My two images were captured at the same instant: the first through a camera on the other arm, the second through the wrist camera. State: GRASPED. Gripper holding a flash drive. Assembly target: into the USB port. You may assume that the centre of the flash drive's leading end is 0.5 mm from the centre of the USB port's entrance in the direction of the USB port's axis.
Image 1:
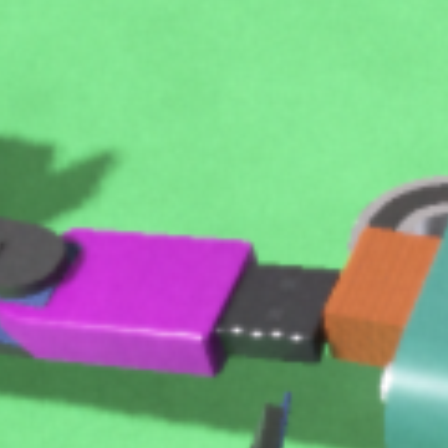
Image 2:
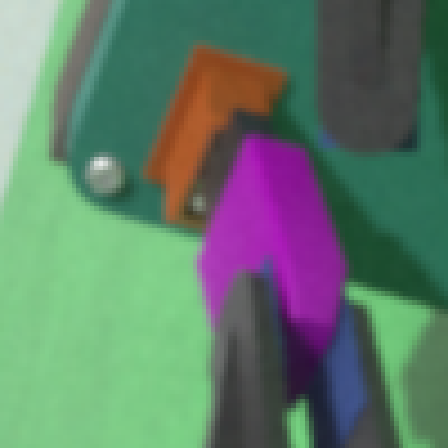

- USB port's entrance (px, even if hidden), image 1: (345, 290)
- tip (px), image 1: (330, 316)
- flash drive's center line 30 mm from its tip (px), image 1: (102, 296)
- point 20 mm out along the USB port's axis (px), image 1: (191, 264)
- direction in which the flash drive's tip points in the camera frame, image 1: [0.95, 0.11, -0.29]
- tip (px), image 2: (234, 154)
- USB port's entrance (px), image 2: (218, 180)
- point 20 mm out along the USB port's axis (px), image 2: (225, 272)
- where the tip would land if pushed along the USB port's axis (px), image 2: (233, 152)
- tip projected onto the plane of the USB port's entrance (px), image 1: (334, 317)
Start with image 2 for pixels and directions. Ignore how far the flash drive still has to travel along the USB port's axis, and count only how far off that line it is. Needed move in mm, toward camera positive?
-3.5 mm
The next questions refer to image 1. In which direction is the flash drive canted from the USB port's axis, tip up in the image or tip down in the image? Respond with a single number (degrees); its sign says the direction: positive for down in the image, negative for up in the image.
-5
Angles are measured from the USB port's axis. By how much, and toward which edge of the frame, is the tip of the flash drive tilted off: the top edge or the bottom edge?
5° toward the top edge
